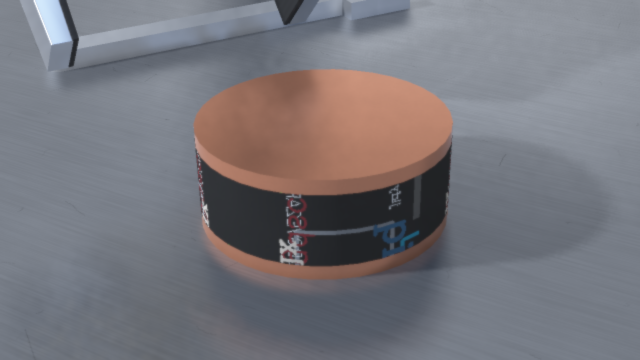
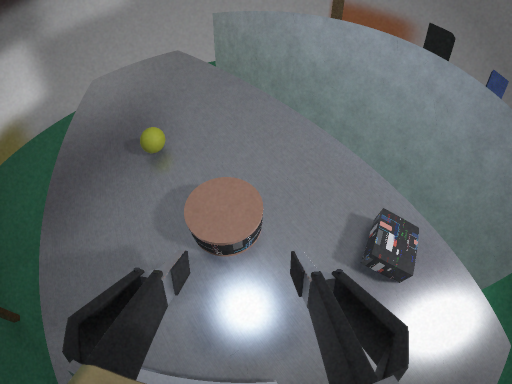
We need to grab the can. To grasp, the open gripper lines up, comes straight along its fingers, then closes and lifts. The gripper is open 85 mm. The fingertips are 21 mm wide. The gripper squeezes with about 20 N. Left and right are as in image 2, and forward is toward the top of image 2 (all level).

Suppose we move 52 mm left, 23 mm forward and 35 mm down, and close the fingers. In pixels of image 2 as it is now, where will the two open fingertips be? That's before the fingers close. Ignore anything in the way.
(156, 248) and (232, 252)

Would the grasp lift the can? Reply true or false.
false
